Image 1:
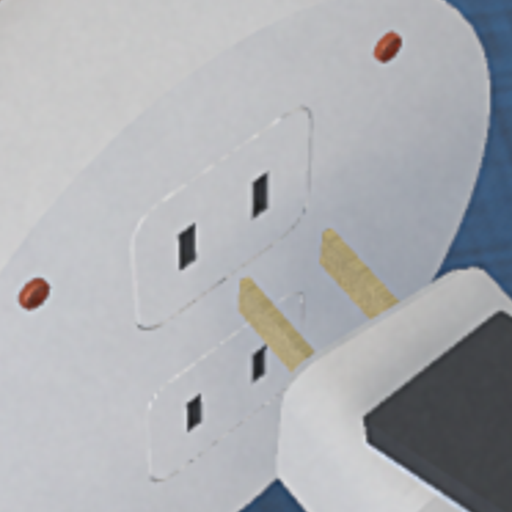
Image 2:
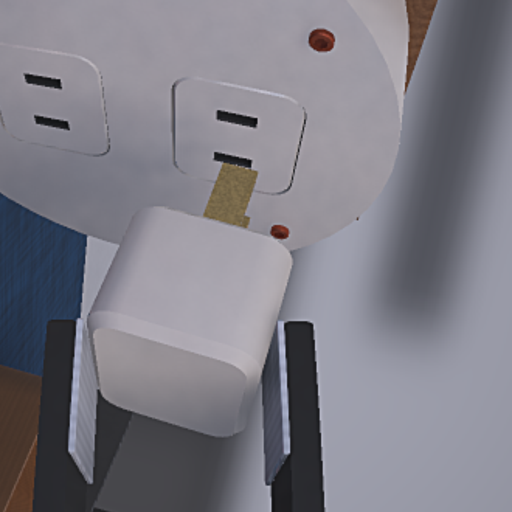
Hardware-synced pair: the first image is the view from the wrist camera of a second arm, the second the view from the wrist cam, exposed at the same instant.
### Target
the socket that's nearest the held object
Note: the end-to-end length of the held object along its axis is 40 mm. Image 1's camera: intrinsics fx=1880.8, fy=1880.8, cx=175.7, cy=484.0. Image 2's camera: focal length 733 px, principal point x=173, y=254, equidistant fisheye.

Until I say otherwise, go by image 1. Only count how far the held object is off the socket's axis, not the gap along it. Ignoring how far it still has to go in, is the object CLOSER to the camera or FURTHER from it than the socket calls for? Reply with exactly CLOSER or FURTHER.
CLOSER
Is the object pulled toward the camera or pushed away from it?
pulled
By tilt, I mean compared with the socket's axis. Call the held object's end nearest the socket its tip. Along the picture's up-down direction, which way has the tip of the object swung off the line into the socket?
Upward
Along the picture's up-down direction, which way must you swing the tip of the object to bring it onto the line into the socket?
Downward
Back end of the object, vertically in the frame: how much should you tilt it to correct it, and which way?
7°, up
